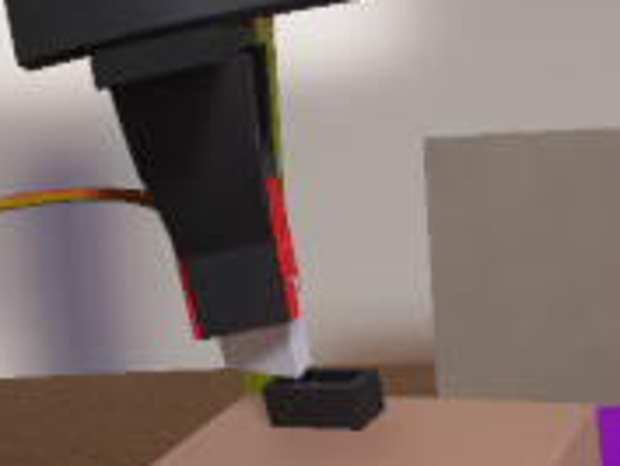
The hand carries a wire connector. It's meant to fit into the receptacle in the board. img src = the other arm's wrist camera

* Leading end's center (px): [268, 365]
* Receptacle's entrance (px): [319, 377]
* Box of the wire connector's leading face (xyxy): [226, 352, 311, 379]
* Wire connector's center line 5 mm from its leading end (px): [264, 348]
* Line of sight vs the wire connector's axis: 57 deg
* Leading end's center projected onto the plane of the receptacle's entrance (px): [270, 374]
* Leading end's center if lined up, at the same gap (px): [317, 367]
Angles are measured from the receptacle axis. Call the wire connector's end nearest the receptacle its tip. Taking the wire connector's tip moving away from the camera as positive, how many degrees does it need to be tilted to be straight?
-15°
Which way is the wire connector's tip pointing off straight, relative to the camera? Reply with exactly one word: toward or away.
away
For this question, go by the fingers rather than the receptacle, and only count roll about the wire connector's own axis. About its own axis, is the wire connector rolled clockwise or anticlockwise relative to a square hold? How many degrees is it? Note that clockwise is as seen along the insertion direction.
30 deg clockwise
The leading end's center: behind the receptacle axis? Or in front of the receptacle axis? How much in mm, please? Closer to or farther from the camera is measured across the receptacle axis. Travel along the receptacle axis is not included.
Unclear from this view: probably between 3 mm behind and 14 mm behind. A closer look or another angle would help.
